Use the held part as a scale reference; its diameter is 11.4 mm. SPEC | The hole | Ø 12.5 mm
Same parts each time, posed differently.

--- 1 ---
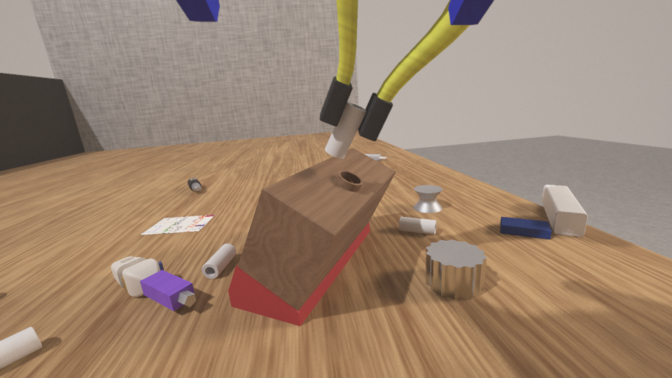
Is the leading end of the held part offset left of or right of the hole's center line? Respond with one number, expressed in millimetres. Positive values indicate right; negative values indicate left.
-13.4

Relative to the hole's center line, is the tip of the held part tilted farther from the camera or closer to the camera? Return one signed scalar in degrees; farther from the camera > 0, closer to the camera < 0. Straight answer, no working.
-2

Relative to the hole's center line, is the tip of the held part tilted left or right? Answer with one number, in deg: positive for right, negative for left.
-2
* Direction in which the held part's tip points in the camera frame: [-0.40, 0.82, 0.41]

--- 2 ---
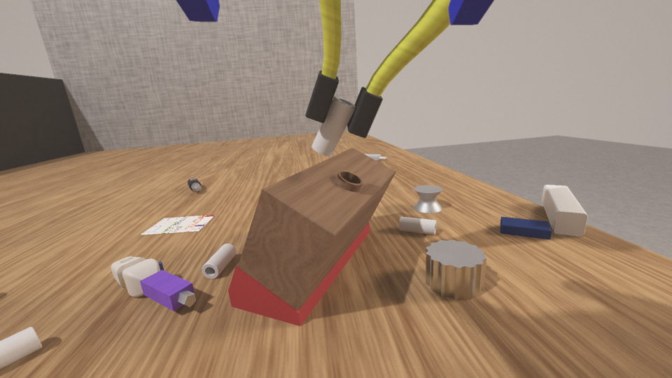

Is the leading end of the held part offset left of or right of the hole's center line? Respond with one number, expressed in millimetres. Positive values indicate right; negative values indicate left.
-19.8

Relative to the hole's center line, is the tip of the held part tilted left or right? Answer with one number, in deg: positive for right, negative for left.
-4
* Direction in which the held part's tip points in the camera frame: [-0.43, 0.79, 0.43]

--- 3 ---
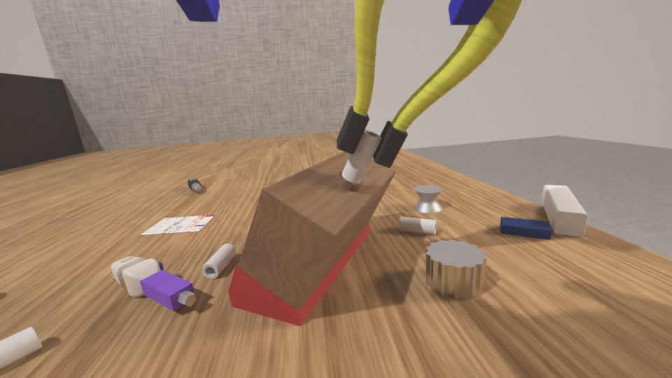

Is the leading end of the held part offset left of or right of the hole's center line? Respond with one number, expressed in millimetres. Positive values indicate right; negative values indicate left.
0.3

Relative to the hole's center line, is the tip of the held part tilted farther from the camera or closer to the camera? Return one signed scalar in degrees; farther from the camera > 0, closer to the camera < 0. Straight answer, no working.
0

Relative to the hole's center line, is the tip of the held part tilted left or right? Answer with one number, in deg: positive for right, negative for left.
0
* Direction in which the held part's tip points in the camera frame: [-0.37, 0.82, 0.44]

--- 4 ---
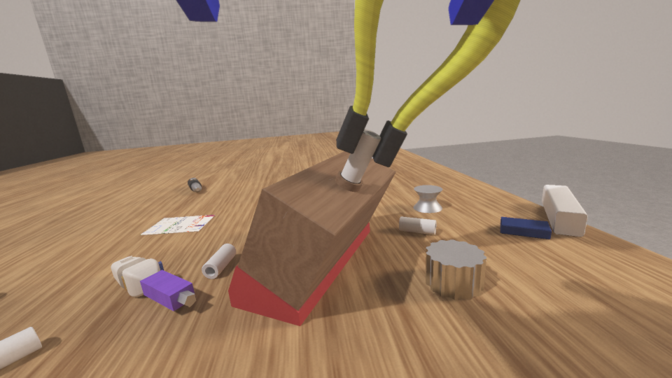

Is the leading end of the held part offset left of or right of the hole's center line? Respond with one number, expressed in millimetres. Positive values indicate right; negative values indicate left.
0.0

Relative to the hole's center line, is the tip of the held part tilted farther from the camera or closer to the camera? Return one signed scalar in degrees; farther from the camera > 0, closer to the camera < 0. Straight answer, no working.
0

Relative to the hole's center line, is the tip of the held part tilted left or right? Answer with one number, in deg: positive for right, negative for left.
0
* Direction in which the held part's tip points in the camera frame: [-0.37, 0.82, 0.44]

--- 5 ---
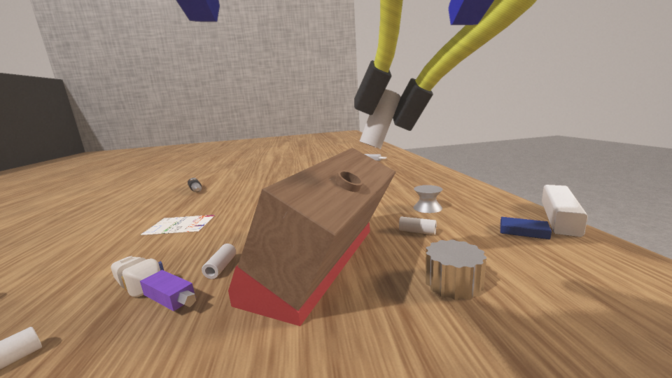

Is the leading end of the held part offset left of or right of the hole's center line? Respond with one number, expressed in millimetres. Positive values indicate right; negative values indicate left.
2.0

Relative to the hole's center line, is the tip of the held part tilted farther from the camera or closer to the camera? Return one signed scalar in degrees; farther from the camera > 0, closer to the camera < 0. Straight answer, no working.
-17

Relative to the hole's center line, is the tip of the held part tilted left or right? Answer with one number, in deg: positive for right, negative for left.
5
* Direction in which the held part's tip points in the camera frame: [-0.34, 0.93, 0.15]

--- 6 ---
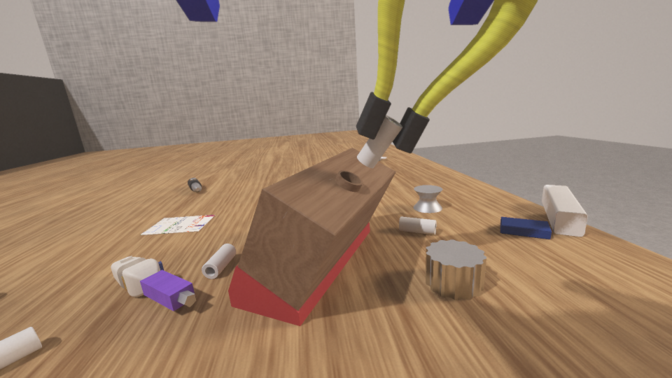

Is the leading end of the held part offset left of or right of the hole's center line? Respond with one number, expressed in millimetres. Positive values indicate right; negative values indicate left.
3.7

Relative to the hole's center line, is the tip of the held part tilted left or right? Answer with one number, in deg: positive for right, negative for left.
-9
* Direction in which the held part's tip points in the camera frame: [-0.50, 0.75, 0.43]

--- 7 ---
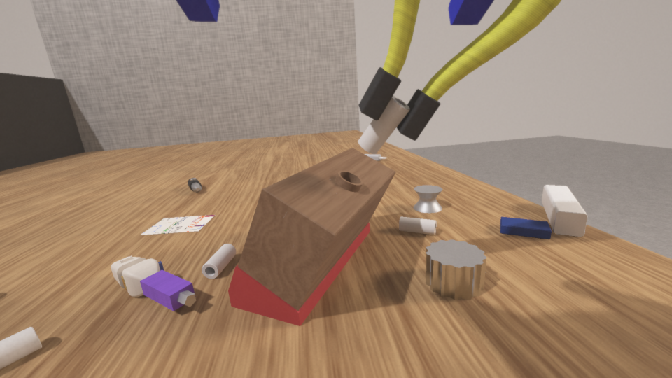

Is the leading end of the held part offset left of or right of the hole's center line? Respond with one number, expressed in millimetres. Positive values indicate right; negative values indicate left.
1.2

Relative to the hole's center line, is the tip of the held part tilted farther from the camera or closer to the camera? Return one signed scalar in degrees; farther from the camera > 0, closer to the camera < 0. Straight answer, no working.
4

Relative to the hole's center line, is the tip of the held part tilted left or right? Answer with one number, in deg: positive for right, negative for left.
-11
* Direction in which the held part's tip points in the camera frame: [-0.51, 0.70, 0.51]

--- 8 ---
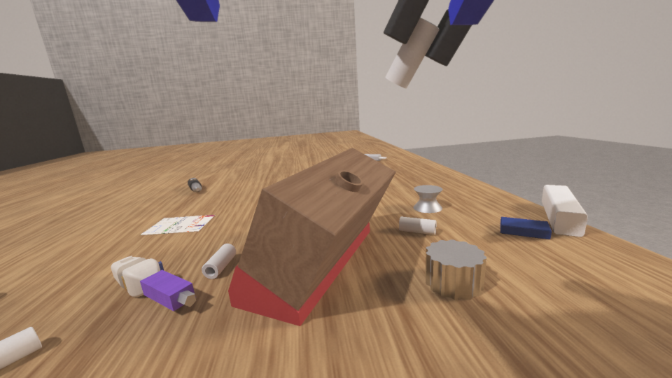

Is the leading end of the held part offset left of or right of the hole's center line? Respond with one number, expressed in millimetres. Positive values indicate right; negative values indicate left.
0.4

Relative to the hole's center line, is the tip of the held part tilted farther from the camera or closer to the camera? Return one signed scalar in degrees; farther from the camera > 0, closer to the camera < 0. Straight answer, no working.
1

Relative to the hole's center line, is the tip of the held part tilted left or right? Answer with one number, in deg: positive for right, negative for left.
-3
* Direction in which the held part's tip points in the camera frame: [-0.42, 0.79, 0.46]
